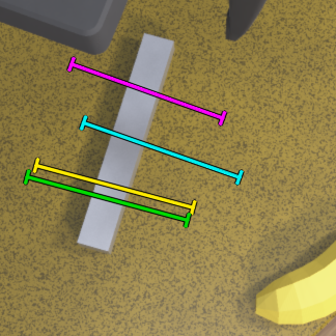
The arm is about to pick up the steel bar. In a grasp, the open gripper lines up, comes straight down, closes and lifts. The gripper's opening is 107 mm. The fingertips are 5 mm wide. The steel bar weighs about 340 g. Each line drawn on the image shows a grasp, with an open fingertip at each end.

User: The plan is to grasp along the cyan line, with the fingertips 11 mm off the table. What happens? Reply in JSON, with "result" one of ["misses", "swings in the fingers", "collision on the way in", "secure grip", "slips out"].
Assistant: {"result": "secure grip"}
